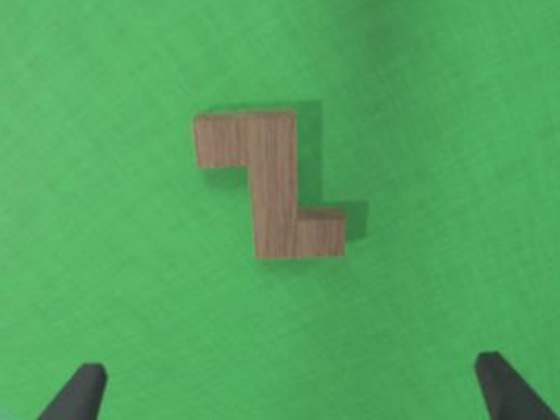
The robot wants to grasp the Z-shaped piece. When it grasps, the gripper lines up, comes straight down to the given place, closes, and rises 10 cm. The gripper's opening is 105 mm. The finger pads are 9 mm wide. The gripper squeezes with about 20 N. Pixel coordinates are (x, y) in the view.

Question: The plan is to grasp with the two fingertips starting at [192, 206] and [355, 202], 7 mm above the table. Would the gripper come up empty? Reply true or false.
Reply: false
